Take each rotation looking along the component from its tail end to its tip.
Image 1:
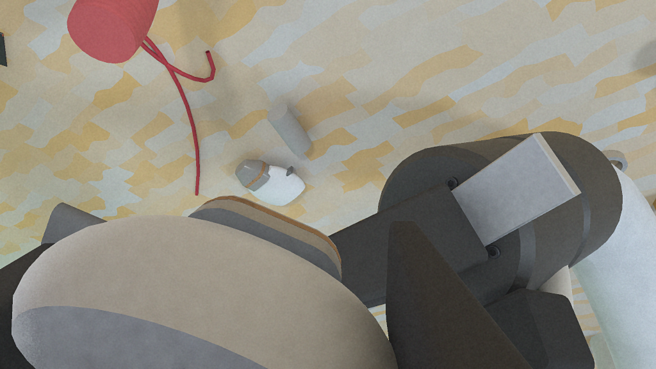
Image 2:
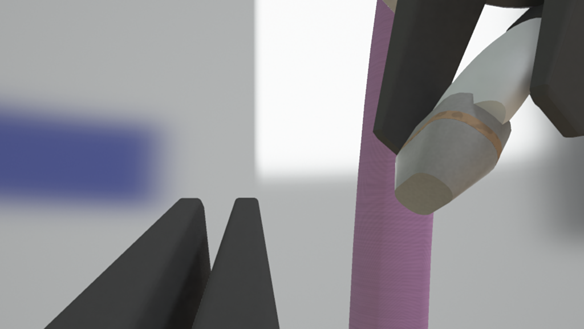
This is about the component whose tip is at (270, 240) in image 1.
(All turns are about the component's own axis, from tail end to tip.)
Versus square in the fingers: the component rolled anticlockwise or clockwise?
Clockwise
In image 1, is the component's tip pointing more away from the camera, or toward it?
Away
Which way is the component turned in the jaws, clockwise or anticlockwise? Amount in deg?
Clockwise, 24.5°
